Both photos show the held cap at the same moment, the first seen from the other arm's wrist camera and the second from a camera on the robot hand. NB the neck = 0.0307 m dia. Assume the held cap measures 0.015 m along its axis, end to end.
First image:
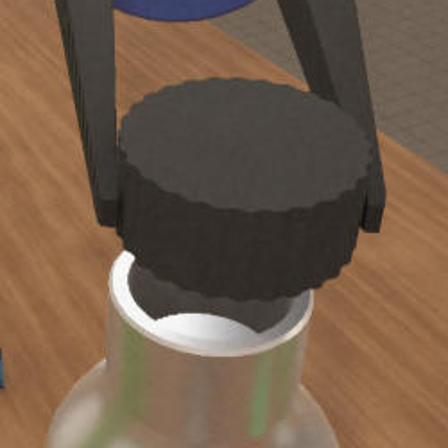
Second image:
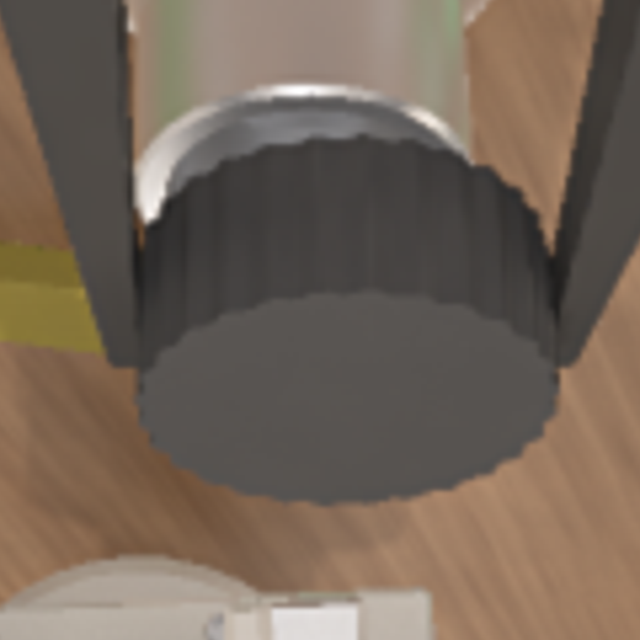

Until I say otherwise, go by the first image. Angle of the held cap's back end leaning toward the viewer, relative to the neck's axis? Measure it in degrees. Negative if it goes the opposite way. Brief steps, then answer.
If it were straight, the held cap would be seen about 54° from end-on
It's seen about 54° from end-on
Its back end leans 54 - 54 = 0°
Answer: 0

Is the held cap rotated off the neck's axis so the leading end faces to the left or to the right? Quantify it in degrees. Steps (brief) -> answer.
Leading end at (233, 223)
10 mm back along its center line: (240, 167)
If it were straight, that would be at (240, 167)
The difference has a component of 0.0 px to the left
At about 7.07 px/mm, that's 0.0 / 7.07 = 0.0 mm
Its back end leans asin(0.0 / 10) = 0° that way
Answer: 0 degrees

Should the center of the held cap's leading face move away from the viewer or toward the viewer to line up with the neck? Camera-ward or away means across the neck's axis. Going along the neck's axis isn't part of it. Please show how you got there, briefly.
The first image: leading end at (233, 223), neck at (210, 282)
The second image: leading end at (341, 258), neck at (304, 196)
Let g be the gap along the axis, d the offset away from the first image's camera, and s the offset to the right in the first image
s ≈ 2.5 mm
In the first image it looks 9.0 mm out along the axis: 0.78 g + 0.63 d - 0.01 s = 9.0
In the second image it looks 5.5 mm out along the axis: 0.81 g - 0.57 d + 0.12 s = 5.5
Solving: g = 8.8 mm, d = 3.4 mm
Answer: Toward
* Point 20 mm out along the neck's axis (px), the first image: (222, 172)
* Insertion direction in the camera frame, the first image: [-0.01, 0.83, 0.55]
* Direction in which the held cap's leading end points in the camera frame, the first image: [-0.01, 0.83, 0.55]
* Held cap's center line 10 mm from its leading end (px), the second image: (345, 356)
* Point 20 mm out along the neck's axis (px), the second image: (308, 387)
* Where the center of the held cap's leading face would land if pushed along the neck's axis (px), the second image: (339, 176)
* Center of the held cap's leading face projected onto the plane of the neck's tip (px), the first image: (228, 270)
